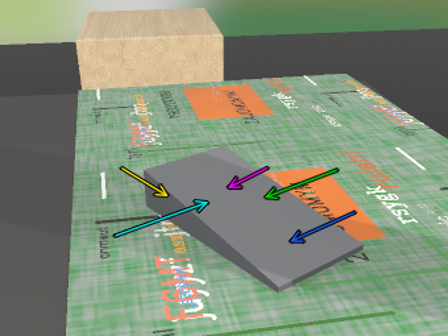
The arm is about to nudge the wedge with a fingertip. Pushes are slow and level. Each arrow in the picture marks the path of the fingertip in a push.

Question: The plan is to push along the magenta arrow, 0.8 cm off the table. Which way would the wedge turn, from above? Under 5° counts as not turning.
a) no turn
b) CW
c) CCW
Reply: c

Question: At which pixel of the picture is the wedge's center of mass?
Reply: [230, 204]

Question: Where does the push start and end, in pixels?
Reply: From [267, 167] to [229, 187]
